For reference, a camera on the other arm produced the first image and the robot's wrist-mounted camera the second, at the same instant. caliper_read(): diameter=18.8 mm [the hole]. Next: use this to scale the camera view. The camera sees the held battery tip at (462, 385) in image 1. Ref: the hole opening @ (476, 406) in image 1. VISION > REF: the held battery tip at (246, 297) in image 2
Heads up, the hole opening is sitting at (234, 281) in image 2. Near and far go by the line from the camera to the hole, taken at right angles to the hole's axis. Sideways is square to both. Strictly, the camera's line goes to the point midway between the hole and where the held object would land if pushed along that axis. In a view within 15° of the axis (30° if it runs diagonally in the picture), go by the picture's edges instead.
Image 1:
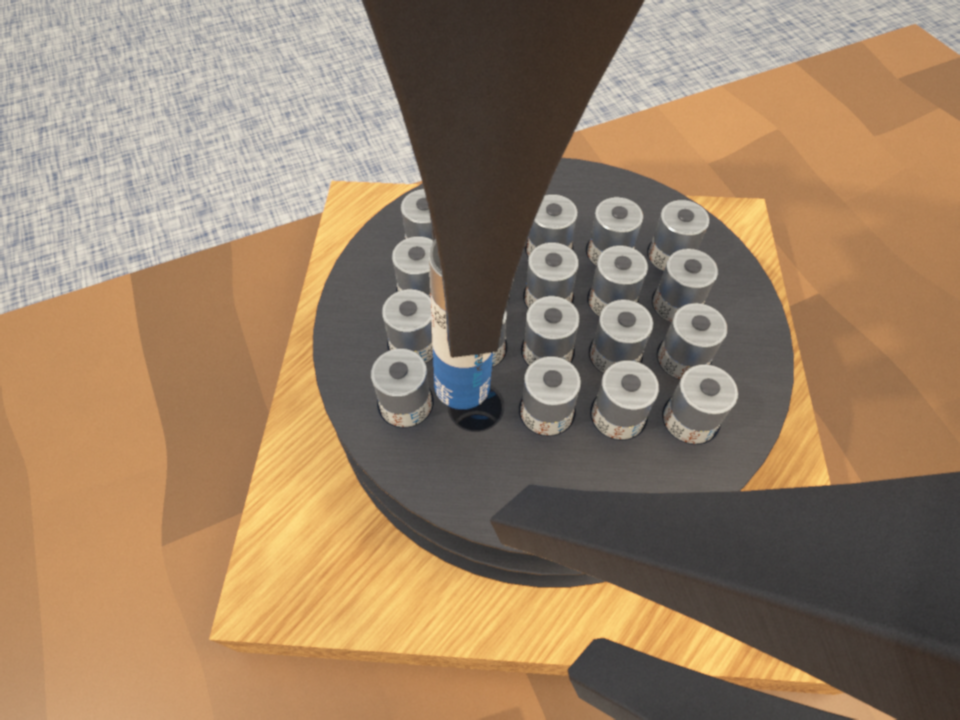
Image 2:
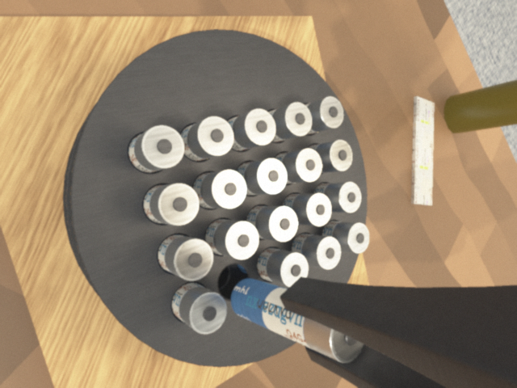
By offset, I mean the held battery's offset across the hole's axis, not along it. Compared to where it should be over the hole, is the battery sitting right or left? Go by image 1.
left
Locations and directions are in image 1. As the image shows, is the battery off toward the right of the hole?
No
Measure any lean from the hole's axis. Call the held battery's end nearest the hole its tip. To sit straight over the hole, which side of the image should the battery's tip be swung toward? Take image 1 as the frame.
Right
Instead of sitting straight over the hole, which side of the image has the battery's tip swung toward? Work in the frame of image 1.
Left
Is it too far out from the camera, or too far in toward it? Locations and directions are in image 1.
Too far in toward the camera, 2.0 mm.
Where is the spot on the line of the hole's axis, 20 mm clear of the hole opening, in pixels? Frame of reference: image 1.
(475, 378)
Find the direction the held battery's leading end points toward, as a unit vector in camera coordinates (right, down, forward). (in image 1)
[-0.04, 0.53, 0.85]
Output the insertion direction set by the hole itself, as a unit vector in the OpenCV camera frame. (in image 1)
[0.01, 0.53, 0.85]
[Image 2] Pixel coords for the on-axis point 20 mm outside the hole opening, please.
(253, 289)
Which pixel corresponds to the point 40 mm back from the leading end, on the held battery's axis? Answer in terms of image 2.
(301, 317)
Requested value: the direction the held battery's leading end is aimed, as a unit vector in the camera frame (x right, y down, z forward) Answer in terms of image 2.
[-0.58, 0.05, 0.81]
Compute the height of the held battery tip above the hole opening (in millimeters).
19.1 mm
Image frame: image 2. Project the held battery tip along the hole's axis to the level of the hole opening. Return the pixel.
(228, 289)
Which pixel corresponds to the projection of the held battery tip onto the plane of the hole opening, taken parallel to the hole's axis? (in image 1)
(463, 411)
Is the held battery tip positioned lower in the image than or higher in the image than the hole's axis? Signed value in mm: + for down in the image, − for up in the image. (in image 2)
+4.7
